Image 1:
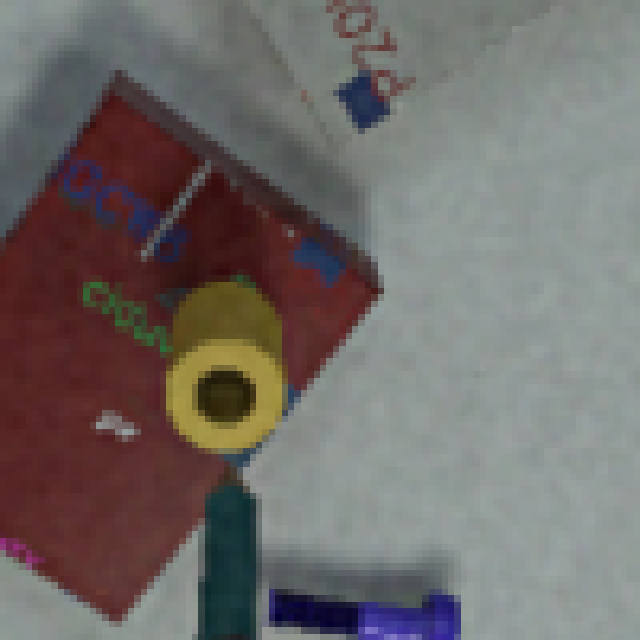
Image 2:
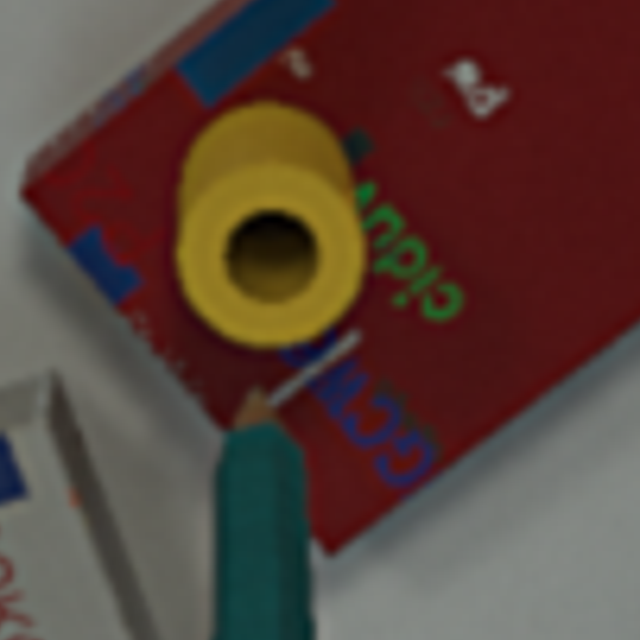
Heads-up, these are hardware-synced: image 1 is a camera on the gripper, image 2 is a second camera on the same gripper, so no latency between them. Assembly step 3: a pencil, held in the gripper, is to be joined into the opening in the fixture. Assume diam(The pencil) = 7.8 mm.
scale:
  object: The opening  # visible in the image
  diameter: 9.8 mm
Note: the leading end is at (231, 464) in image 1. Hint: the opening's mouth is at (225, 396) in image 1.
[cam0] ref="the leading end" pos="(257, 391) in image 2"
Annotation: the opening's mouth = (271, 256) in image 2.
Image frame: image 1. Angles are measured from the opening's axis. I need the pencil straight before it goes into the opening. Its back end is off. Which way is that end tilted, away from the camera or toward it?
Toward the camera.
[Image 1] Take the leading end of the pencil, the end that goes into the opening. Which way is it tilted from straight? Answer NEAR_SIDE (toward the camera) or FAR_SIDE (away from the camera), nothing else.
FAR_SIDE
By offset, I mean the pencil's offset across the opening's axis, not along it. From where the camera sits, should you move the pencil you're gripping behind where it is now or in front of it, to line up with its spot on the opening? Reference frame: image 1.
Behind
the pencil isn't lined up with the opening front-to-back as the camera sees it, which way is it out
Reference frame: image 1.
forward, toward the camera
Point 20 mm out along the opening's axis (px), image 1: (224, 444)
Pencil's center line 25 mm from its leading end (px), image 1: (230, 532)
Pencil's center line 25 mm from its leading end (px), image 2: (259, 496)
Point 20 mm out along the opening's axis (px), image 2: (275, 309)
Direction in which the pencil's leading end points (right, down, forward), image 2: [0.00, -0.44, 0.90]
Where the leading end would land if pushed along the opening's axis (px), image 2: (252, 287)
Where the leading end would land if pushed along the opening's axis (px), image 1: (232, 375)
